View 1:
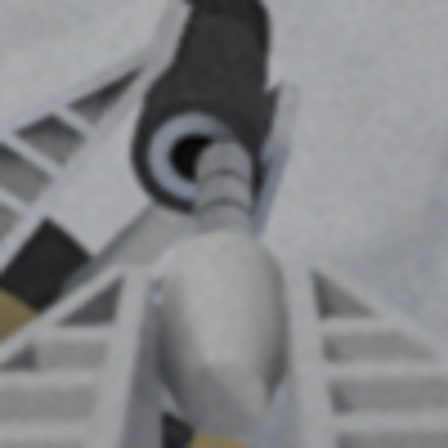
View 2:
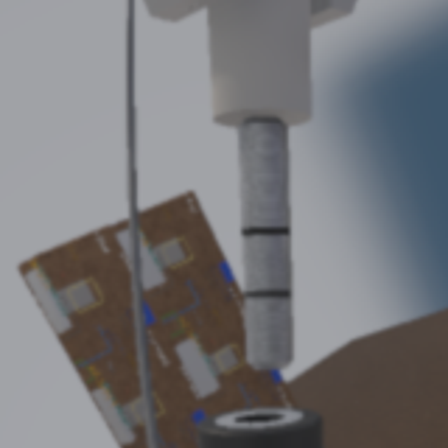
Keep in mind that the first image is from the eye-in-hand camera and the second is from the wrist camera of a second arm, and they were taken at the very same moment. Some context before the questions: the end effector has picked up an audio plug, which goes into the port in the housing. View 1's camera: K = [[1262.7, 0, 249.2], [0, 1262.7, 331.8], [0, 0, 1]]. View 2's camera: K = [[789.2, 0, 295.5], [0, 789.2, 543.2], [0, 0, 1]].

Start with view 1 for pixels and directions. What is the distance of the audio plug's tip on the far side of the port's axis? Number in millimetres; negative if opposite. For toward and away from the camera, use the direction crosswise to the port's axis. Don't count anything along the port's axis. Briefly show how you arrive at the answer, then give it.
View 1: leading end at [224, 163], port at [195, 157]
View 2: leading end at [271, 368], port at [259, 418]
Let g be the gap along the axis, d the offset away from view 1's camera, and s the offset to the right in view 1
s ≈ 3.6 mm
In view 1 it looks 0.0 mm out along the axis: 0.41 g + 0.91 d - 0.02 s = 0.0
In view 2 it looks 6.5 mm out along the axis: 0.98 g - 0.16 d + 0.08 s = 6.5
Solving: g = 5.9 mm, d = -2.6 mm
=> -2.6
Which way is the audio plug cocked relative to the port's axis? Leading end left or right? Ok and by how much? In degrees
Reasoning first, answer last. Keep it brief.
Leading end at [224, 163]
50 mm back along its center line: [221, 398]
If it were straight, that would be at [193, 401]
The difference has a component of 28.0 px right
At about 11.5 px/mm, that's 28.0 / 11.5 = 2.4 mm
Its rear end leans asin(2.4 / 50) = 3° that way, so its leading end points left
=> left, 3°
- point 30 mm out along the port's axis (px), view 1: [174, 274]
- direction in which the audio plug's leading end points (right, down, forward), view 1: [-0.01, -0.52, 0.85]
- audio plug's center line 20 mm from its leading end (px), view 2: [265, 207]
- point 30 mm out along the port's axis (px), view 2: [240, 169]
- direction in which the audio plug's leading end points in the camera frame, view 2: [0.03, 0.95, 0.30]
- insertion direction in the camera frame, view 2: [0.06, 0.94, 0.34]
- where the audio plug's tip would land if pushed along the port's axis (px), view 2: [274, 412]
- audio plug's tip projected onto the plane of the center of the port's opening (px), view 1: [227, 144]
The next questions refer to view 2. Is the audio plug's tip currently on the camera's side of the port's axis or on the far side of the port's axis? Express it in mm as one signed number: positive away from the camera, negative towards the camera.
3.9
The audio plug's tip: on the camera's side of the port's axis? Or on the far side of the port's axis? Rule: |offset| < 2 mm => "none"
far side
